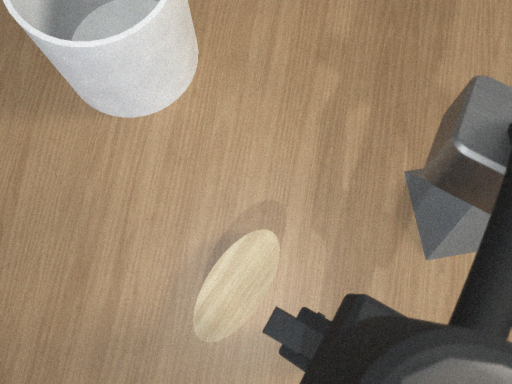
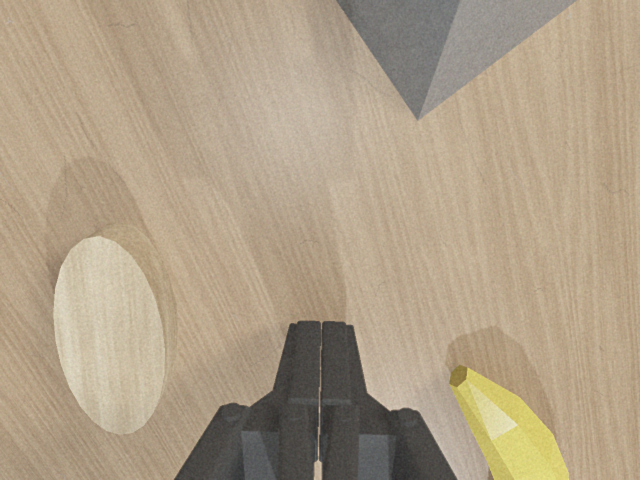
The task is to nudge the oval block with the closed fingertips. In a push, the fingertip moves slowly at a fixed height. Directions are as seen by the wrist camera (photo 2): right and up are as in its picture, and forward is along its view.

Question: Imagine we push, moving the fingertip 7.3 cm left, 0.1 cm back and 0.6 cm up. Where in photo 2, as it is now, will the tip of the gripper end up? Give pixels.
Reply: (106, 332)

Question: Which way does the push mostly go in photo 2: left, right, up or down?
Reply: left

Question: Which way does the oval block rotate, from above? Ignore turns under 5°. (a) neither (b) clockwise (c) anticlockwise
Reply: a
